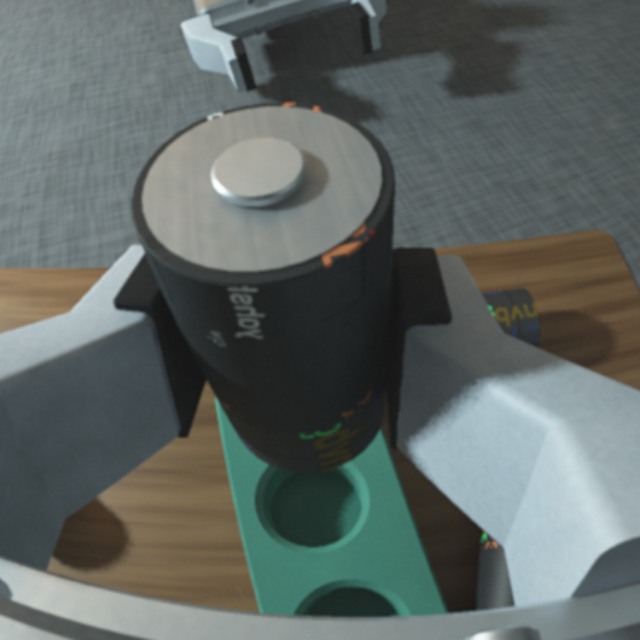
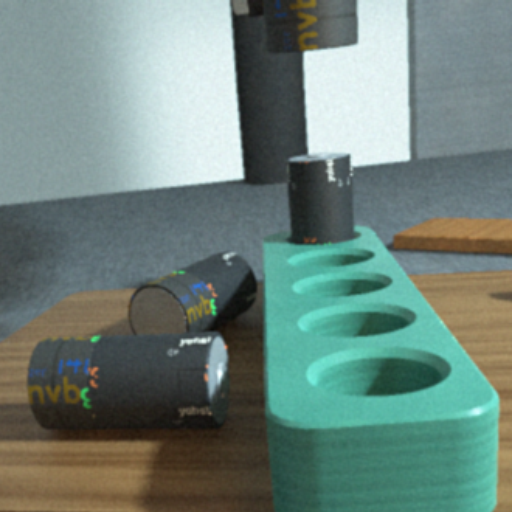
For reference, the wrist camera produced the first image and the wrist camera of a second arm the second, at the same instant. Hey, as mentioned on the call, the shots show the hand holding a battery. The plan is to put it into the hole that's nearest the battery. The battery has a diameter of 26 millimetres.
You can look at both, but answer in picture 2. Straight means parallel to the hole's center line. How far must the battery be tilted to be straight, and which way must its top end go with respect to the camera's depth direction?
4 degrees, top end away from the camera
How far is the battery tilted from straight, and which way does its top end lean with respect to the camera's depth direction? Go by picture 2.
4 degrees, top end toward the camera
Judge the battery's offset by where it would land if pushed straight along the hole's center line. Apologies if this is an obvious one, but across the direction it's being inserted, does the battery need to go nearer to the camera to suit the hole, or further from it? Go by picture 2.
further
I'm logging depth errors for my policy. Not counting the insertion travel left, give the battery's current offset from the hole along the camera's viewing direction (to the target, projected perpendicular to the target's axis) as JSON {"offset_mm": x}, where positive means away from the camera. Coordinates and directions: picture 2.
{"offset_mm": -3.0}
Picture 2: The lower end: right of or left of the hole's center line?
left
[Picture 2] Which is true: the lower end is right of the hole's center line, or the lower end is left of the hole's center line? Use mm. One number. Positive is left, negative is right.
5.1
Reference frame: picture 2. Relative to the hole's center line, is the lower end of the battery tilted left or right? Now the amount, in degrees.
1 deg left
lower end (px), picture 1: (307, 401)
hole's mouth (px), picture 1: (311, 499)
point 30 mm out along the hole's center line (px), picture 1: (301, 476)
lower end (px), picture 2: (312, 49)
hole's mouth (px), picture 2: (341, 283)
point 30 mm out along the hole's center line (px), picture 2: (337, 187)
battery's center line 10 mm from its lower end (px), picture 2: (310, 10)
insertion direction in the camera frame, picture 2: [0.10, 0.93, 0.35]
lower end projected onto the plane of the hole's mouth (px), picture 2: (325, 287)
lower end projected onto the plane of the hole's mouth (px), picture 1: (328, 487)
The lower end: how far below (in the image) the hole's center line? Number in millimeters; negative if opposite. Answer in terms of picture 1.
-4.0
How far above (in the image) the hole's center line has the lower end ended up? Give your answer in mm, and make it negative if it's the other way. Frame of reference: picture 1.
4.0
